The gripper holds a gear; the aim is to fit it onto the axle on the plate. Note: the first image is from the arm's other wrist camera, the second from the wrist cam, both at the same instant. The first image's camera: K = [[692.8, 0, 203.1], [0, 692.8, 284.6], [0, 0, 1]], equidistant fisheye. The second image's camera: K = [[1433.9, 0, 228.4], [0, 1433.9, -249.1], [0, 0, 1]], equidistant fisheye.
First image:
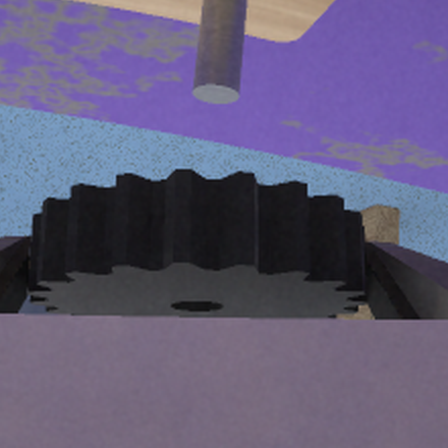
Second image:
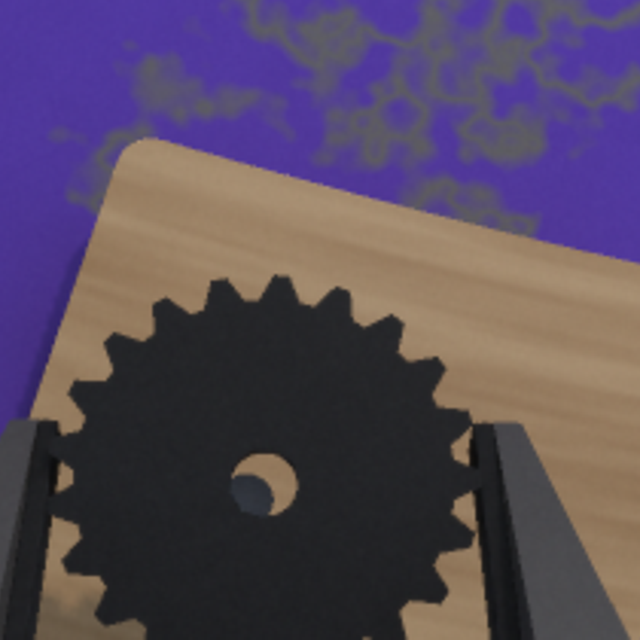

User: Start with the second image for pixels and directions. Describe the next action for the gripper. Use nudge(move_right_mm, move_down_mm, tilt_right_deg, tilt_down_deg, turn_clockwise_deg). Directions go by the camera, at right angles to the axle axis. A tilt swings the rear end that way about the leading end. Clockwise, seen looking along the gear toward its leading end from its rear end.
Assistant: nudge(-0.4, -0.4, 5, -5, 0)
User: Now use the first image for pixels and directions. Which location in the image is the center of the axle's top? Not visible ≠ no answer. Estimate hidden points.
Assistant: (215, 94)
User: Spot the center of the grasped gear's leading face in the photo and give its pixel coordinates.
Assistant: (198, 232)
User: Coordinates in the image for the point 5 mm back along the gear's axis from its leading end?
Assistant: (197, 273)
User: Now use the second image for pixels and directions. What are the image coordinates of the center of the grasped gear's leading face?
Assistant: (263, 484)
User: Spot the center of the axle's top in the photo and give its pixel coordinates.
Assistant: (246, 499)
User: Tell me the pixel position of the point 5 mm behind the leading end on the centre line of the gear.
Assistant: (263, 483)
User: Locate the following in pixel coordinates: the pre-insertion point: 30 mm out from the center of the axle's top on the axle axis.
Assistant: (270, 465)
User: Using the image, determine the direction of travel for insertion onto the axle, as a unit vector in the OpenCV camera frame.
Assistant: [-0.06, 0.58, 0.81]
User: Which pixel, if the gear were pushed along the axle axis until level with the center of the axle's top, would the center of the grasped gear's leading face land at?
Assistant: (249, 503)
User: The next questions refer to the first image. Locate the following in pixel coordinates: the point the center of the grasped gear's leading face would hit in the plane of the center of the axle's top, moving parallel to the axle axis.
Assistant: (212, 93)
